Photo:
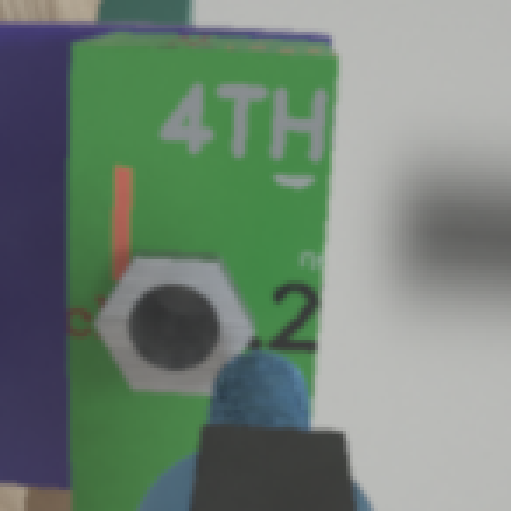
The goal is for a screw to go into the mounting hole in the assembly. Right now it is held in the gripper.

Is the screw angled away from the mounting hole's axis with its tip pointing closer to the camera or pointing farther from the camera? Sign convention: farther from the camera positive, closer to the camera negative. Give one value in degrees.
-2
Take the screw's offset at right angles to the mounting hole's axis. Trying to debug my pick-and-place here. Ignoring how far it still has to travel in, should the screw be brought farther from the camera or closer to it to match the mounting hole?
Closer
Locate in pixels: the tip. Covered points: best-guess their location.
[259, 393]
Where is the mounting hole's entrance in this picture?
[174, 327]
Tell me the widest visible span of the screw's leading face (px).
89 px
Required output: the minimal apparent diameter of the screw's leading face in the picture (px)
80 px
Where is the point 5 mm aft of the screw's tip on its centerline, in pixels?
[259, 406]
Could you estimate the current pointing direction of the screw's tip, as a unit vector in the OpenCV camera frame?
[0.00, -0.36, 0.93]
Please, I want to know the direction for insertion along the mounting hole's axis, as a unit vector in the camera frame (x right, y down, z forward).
[0.01, -0.33, 0.94]
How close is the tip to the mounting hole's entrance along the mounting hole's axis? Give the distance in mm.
20 mm
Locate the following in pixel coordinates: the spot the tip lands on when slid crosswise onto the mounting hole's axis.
[161, 368]
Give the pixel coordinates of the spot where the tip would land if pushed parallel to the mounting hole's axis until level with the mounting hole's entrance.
[262, 350]
